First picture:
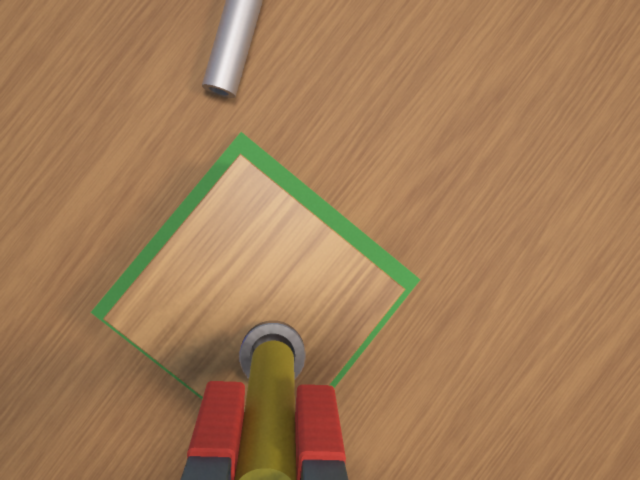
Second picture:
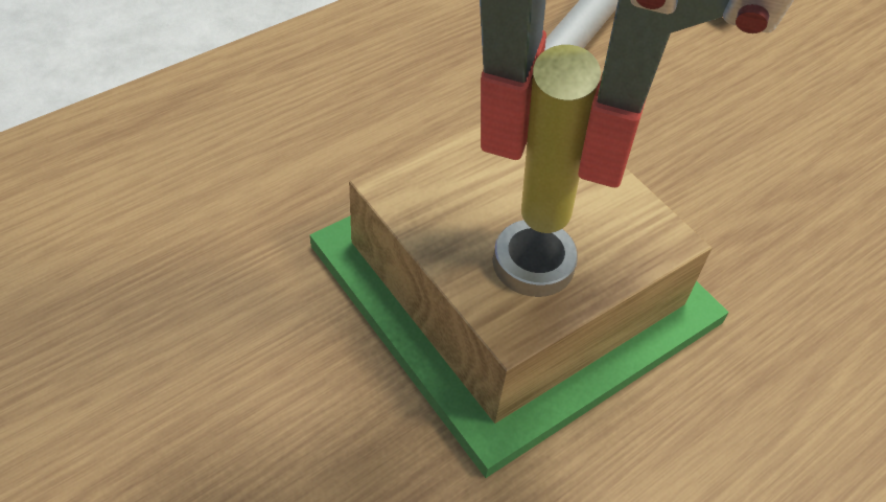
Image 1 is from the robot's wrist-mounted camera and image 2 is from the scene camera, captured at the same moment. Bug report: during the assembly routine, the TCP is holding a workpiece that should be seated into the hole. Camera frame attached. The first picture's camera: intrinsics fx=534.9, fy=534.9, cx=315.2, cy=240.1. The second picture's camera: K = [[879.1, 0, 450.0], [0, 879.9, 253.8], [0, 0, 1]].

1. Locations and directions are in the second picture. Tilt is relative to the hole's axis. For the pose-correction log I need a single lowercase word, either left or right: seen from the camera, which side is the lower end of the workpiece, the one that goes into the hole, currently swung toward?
right
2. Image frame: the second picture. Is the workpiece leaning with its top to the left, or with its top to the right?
Top to the left
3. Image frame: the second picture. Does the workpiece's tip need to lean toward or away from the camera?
It needs to lean toward the camera.
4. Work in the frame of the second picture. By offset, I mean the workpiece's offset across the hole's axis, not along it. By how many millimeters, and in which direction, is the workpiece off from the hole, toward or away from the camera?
2 mm away from the camera
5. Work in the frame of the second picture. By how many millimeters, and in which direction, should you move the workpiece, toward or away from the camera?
2 mm toward the camera
